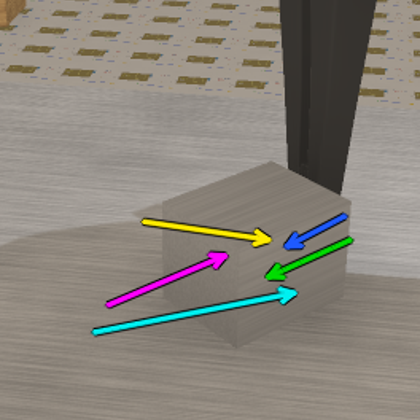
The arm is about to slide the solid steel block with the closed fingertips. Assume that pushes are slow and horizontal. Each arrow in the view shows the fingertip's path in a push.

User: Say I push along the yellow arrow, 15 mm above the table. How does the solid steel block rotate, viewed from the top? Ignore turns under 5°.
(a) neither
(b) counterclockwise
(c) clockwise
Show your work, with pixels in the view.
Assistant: The push goes from (144, 221) to (268, 239).
In the view, it goes mostly right.
The center of mass is at (255, 250). Projected to the push's height, it's at (255, 256).
The push's line passes above the center of mass.
Pushing right, above the center of mass, turns it clockwise.
Answer: c
